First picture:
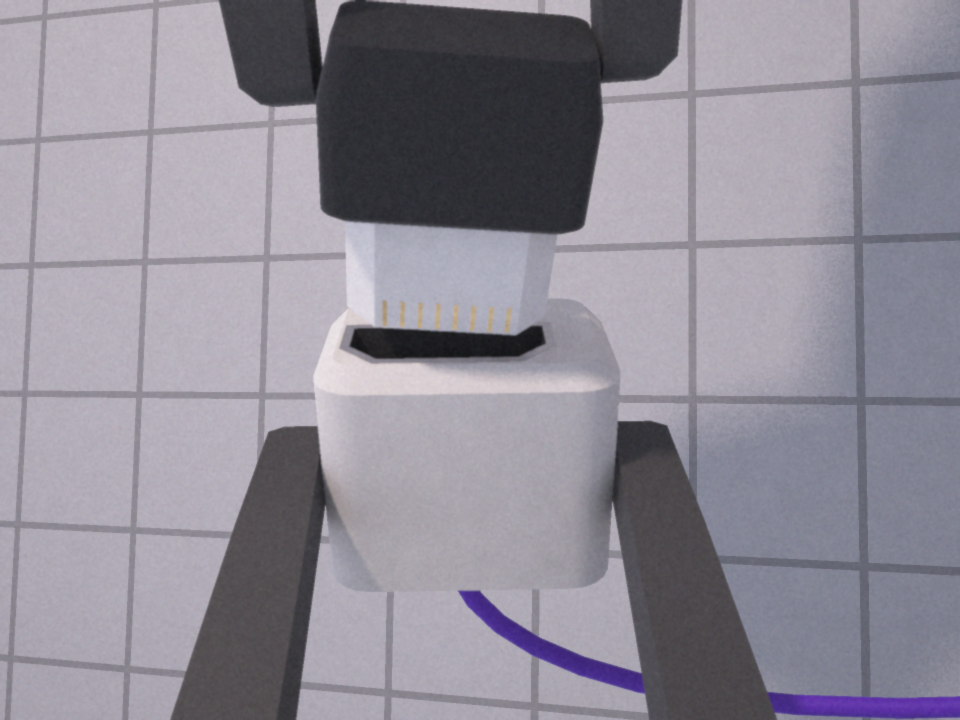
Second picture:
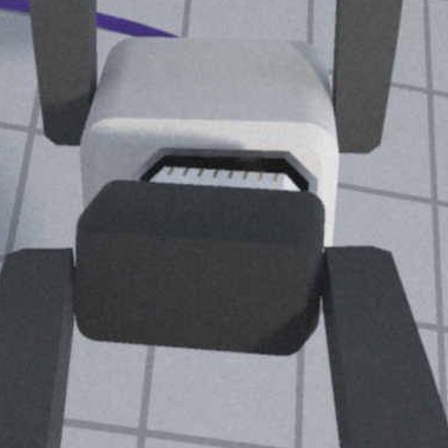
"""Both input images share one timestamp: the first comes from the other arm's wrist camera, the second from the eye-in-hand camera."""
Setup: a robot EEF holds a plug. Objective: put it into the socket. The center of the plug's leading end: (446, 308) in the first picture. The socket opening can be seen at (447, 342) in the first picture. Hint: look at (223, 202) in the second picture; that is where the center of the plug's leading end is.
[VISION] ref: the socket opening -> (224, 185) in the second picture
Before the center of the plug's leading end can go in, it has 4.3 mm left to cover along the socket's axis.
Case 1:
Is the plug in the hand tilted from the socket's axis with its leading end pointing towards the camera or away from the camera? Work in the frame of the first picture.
Away

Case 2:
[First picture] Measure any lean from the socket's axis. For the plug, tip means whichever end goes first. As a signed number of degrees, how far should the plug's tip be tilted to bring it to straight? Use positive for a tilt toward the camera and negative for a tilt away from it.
+16°

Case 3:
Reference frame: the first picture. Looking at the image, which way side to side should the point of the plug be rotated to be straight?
Right

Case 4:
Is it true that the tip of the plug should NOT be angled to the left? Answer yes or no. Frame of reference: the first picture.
yes
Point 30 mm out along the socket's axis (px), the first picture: (441, 82)
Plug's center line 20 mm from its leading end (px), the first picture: (456, 153)
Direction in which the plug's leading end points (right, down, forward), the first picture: [-0.07, 0.76, 0.64]
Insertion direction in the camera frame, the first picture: [0.01, 0.91, 0.42]
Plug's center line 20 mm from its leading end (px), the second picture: (205, 252)
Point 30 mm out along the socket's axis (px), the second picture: (215, 324)
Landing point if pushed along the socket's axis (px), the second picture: (224, 185)
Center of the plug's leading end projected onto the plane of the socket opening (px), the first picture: (447, 342)

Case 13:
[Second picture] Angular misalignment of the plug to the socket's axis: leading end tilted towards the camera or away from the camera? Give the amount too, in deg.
15° away

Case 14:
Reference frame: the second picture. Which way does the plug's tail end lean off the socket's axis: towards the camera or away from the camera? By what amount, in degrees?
15° towards

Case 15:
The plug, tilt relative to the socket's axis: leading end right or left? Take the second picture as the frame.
Right

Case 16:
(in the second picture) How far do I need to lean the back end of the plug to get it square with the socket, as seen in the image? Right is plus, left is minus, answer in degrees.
5°
